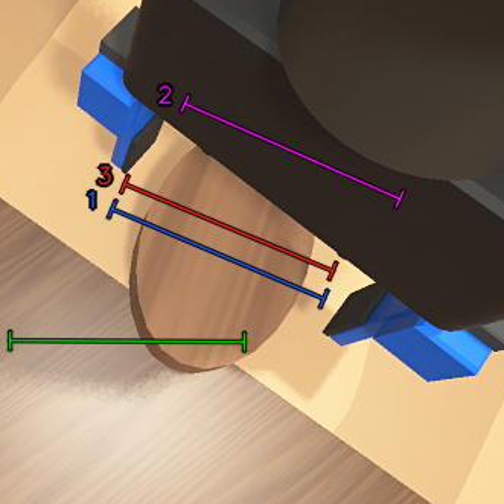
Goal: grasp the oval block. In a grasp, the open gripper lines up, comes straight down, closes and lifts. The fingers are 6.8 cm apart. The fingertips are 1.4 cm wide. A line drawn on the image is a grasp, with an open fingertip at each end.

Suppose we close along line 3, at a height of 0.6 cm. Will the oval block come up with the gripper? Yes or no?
Yes
